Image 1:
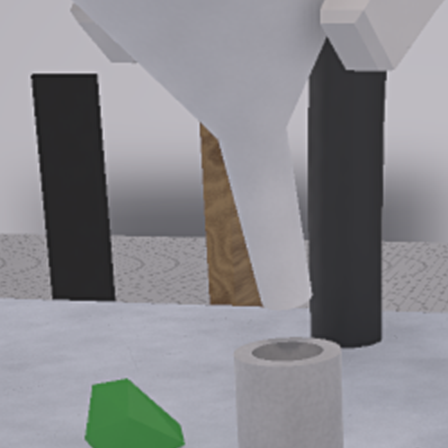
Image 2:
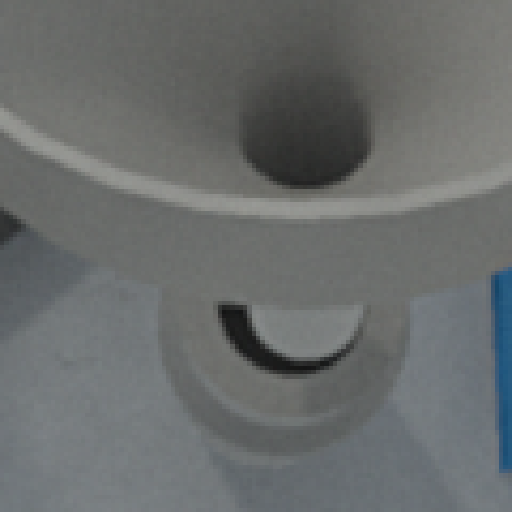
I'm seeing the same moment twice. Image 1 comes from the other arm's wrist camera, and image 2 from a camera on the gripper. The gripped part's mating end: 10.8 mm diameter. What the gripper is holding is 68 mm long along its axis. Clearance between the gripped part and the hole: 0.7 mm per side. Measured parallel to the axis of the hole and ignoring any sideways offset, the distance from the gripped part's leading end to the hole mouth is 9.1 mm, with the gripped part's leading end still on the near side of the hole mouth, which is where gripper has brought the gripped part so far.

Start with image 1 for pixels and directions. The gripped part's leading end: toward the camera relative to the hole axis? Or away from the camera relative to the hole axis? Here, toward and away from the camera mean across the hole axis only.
Away
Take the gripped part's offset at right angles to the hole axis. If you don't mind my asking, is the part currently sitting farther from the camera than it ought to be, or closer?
farther
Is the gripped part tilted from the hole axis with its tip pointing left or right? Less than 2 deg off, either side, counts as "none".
Right
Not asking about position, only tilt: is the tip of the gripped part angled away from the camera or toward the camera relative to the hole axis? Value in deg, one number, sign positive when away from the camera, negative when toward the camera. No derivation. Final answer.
15
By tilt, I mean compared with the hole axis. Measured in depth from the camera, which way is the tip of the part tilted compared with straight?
Away from the camera
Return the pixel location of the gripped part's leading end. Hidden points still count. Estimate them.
(286, 297)
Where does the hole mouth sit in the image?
(287, 351)
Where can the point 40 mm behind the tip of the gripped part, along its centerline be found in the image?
(239, 68)
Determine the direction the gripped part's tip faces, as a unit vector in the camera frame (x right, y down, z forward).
[0.12, 0.87, 0.49]
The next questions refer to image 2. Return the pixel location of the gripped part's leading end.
(306, 303)
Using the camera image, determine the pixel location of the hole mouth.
(292, 295)
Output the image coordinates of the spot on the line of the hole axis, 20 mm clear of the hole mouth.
(301, 270)
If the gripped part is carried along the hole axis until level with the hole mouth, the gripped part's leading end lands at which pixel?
(302, 313)
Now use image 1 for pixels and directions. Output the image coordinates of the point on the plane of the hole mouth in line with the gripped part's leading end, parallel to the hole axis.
(288, 348)
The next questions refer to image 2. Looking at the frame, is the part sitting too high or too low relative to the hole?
Too low
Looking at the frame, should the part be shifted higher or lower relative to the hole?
Higher
